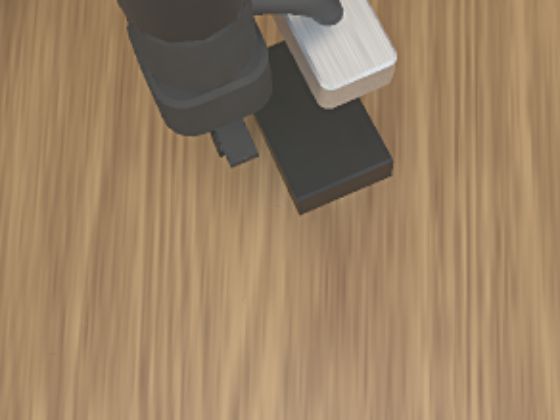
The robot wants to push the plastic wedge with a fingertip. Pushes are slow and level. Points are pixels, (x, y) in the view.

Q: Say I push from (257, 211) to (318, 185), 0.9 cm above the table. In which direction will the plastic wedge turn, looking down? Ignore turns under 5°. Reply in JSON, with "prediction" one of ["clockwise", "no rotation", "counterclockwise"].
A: {"prediction": "counterclockwise"}
